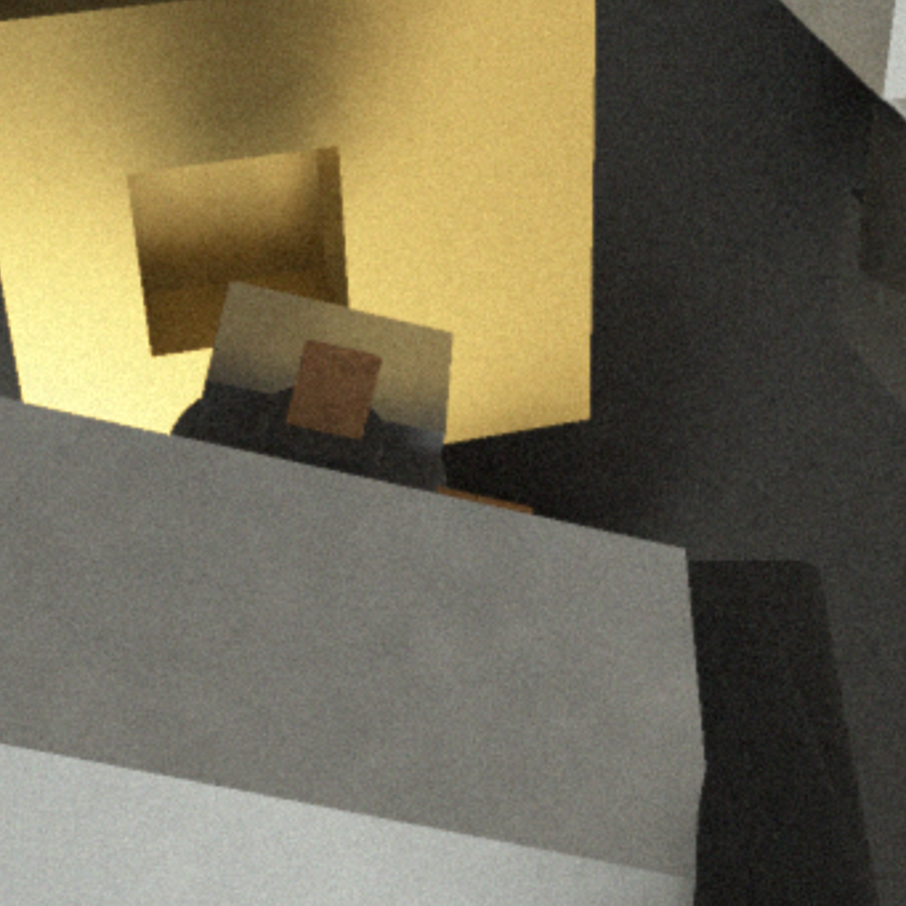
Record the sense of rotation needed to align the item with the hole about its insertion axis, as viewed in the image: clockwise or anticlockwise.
anticlockwise
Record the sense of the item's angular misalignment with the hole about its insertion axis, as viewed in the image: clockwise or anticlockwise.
clockwise
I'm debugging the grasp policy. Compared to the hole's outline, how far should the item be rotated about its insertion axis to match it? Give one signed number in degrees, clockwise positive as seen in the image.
-16°
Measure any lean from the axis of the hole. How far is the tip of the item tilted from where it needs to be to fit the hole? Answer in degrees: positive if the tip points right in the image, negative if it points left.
+16°
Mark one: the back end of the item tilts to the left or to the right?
left
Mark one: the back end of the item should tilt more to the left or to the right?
right
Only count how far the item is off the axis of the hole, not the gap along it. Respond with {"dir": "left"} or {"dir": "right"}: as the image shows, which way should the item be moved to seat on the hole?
{"dir": "left"}
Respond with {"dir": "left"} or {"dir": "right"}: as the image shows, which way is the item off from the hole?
{"dir": "right"}
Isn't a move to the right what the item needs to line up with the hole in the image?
No
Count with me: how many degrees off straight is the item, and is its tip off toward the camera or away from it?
4 degrees, away from the camera.
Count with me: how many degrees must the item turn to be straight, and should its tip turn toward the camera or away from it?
4 degrees, toward the camera.
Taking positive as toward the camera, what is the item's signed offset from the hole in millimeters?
-3 mm
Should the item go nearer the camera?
Yes
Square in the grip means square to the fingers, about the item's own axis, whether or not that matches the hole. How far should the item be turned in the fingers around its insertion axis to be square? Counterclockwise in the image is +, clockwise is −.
16°
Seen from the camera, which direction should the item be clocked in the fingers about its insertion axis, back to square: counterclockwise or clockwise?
counterclockwise
